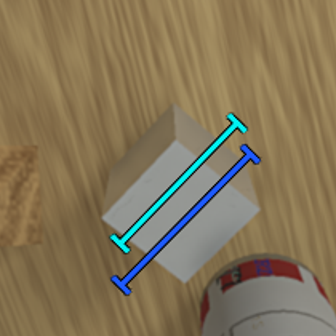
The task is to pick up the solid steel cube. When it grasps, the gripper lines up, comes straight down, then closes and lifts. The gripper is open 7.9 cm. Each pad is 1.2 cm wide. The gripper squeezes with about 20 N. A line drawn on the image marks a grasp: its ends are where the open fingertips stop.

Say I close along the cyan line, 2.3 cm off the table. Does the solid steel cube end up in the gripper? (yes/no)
yes
